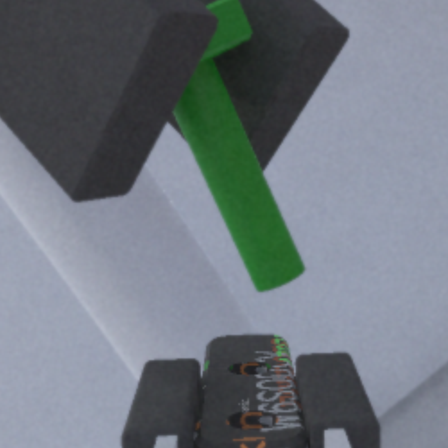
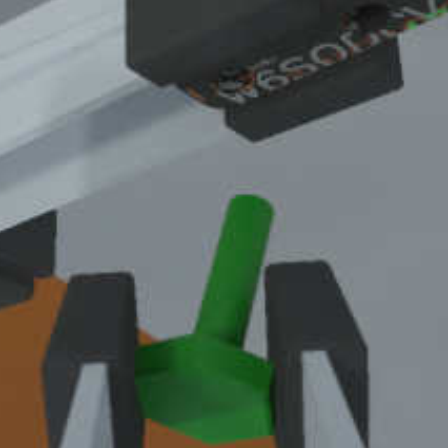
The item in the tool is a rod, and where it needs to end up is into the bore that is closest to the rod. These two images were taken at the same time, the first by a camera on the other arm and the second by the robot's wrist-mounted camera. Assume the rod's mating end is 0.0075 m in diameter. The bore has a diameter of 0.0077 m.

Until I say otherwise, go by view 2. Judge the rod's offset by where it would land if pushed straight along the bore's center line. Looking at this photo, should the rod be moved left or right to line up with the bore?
It should be moved left.

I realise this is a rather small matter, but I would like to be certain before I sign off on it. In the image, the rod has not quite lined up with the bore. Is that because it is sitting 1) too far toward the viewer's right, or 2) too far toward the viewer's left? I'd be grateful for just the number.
1

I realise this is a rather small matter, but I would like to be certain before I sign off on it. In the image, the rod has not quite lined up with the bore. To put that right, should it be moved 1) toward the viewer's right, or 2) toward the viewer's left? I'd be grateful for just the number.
2

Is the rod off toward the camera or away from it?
away

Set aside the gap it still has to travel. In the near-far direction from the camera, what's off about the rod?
It's too far from the camera.

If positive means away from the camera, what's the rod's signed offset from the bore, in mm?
+4.9 mm

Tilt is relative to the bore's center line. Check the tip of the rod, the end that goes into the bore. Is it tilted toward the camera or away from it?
Away from it

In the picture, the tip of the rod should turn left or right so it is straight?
left

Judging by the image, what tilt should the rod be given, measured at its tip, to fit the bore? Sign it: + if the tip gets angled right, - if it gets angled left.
-15°
